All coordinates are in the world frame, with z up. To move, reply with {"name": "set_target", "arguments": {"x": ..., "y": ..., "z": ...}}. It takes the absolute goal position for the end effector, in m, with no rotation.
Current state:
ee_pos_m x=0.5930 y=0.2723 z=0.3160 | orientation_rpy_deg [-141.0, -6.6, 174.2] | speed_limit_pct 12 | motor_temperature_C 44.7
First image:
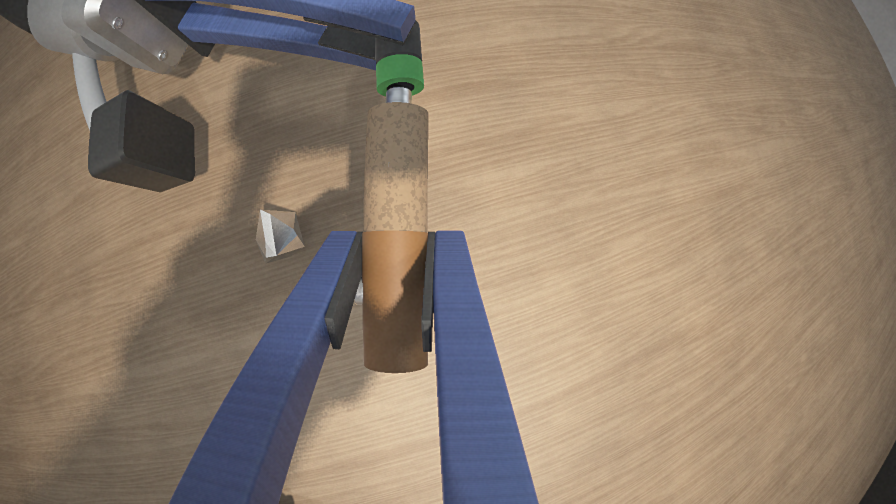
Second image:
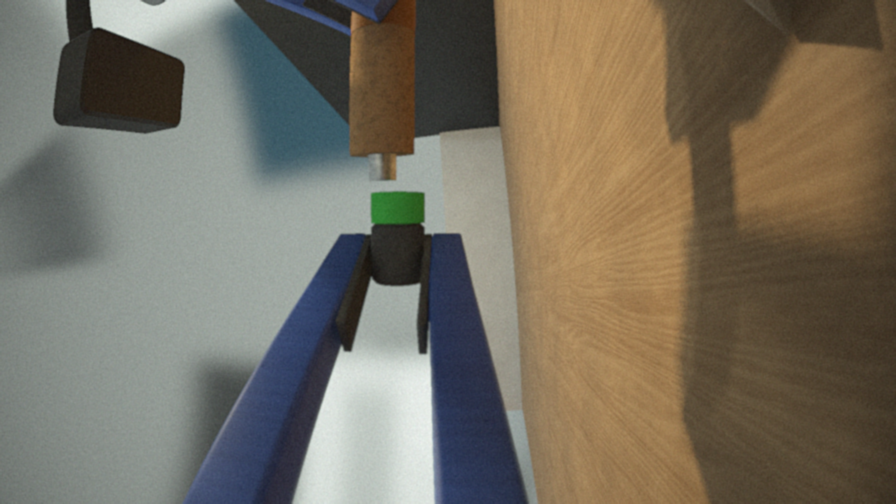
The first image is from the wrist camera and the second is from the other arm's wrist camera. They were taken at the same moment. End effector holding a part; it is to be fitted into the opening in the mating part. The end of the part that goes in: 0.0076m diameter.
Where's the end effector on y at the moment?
0.2723
